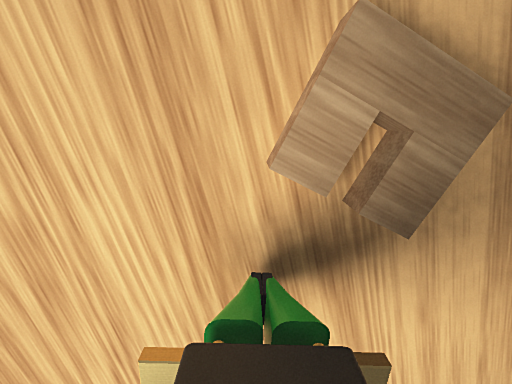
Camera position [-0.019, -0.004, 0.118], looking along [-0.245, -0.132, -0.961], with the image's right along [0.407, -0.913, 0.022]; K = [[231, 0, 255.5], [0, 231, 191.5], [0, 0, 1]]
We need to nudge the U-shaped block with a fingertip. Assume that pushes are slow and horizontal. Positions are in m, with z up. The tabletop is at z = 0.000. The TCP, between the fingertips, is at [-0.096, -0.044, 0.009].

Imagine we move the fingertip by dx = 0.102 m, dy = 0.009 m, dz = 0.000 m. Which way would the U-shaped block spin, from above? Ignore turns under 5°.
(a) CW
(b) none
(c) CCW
a

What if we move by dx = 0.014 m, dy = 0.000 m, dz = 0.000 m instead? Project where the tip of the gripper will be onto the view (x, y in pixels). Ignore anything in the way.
[271, 265]

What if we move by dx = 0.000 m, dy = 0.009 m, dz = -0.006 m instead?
[245, 274]

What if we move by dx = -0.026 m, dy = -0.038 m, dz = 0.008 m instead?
[303, 353]

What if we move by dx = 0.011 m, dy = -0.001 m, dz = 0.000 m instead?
[271, 270]
